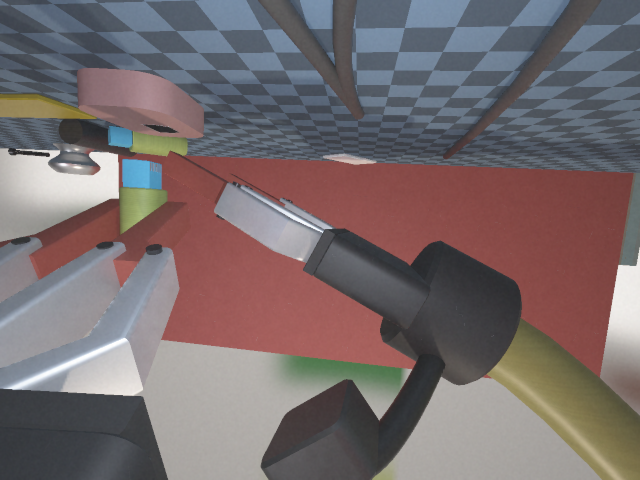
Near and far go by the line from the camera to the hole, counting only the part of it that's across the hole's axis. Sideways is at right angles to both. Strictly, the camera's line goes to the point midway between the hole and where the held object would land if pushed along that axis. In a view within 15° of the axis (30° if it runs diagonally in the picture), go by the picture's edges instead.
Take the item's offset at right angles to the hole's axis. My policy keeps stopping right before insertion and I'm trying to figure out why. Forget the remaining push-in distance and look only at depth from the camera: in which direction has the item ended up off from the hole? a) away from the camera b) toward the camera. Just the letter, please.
b
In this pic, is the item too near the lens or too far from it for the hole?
Too near
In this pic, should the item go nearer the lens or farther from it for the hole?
Farther
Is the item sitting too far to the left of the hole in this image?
Yes
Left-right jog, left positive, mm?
-7.5 mm
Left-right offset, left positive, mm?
7.5 mm
